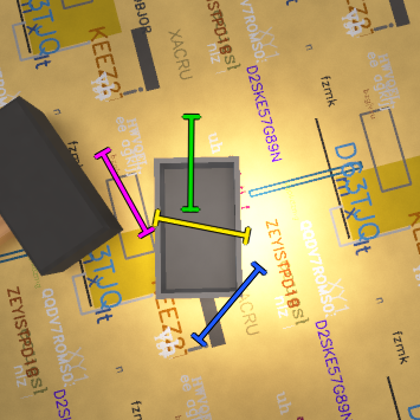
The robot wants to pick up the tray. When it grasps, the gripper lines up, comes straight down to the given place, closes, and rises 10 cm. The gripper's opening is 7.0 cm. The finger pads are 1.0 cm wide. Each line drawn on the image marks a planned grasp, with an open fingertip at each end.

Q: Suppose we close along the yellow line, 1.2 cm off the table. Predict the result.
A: It's held firmly, and lifts cleanly.
